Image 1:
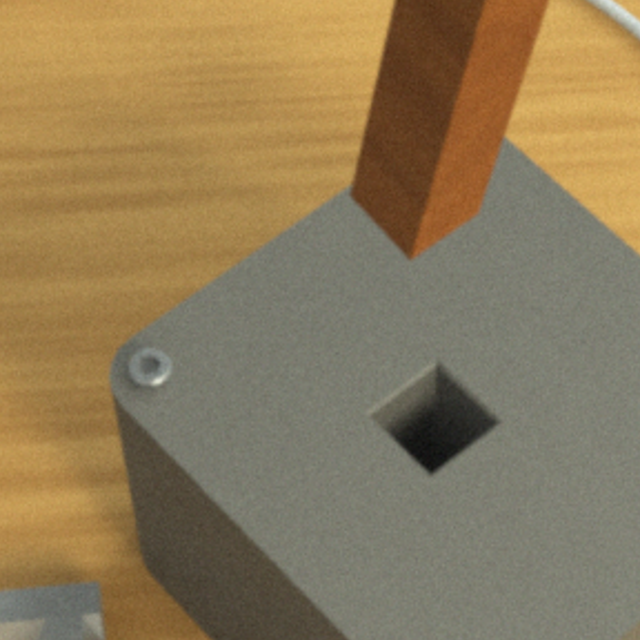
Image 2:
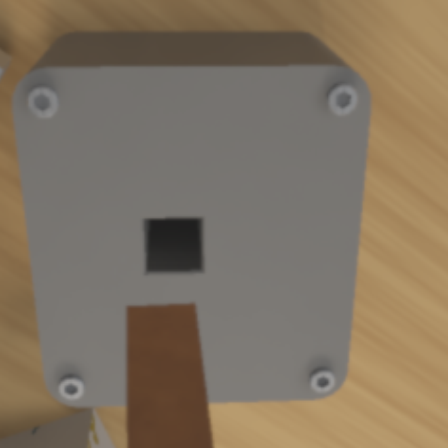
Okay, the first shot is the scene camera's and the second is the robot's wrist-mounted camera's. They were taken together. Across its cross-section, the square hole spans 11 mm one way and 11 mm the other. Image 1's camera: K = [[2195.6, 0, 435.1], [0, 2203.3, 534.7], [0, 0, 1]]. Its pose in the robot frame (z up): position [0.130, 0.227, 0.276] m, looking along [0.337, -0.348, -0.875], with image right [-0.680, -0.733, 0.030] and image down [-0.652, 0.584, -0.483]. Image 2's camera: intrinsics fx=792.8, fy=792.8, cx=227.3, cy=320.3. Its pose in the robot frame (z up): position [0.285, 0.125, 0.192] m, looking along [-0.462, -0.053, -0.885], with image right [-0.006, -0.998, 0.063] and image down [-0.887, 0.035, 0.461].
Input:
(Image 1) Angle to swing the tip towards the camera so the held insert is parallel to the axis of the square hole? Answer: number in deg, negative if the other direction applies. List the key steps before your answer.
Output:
Tip at [413, 206]
30 mm back along its center line: [463, 30]
If it were straight, that would be at [420, 7]
The difference has a component of 18.5 px nearer to the camera
At about 8.24 px/mm, that's 18.5 / 8.24 = 2.2 mm
Its rear end leans asin(2.2 / 30) = 4° that way, so its tip points further from the camera
=> 4

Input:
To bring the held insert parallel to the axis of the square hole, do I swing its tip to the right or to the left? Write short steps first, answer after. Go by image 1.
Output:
Tip at [413, 206]
30 mm back along its center line: [463, 30]
If it were straight, that would be at [420, 7]
The difference has a component of 43.2 px to the right
At about 10.78 px/mm, that's 43.2 / 10.78 = 4.0 mm
Its rear end leans asin(4.0 / 30) = 8° that way, so its tip points to the left
=> right
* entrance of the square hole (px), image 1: [433, 417]
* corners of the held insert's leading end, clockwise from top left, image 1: [349, 197], [417, 151], [478, 215], [409, 262]
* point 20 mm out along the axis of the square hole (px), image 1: [438, 323]
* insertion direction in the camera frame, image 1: [-0.03, 0.48, 0.87]
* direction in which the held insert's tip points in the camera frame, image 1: [-0.16, 0.41, 0.90]
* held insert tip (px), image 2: [162, 330]
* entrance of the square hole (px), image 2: [173, 245]
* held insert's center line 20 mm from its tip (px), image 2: [168, 427]
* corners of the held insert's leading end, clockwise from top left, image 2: [126, 304], [195, 301], [195, 355], [129, 358]
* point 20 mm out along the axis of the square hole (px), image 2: [173, 290]
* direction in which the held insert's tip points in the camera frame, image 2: [-0.11, -0.59, 0.80]
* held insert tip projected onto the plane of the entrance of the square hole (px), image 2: [164, 231]
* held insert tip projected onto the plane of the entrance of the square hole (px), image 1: [406, 409]

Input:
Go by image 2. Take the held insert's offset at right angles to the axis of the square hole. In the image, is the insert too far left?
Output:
Yes

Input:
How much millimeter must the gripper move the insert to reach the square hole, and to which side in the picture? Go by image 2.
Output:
1.8 mm to the right
